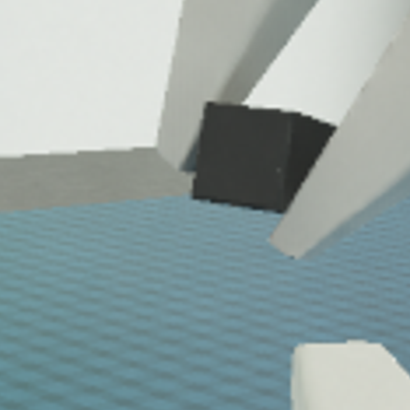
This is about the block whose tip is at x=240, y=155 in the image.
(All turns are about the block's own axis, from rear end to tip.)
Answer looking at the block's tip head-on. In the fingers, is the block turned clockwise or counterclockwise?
Counterclockwise
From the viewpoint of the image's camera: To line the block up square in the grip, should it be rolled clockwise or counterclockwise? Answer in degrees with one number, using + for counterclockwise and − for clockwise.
-28
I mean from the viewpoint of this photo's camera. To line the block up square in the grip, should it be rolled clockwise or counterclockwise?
Clockwise
